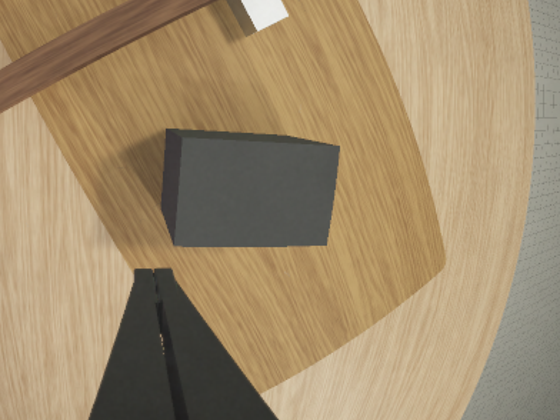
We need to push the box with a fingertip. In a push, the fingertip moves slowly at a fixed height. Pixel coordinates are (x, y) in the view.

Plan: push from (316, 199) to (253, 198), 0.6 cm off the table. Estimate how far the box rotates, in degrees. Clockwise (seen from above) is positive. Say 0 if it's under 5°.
11
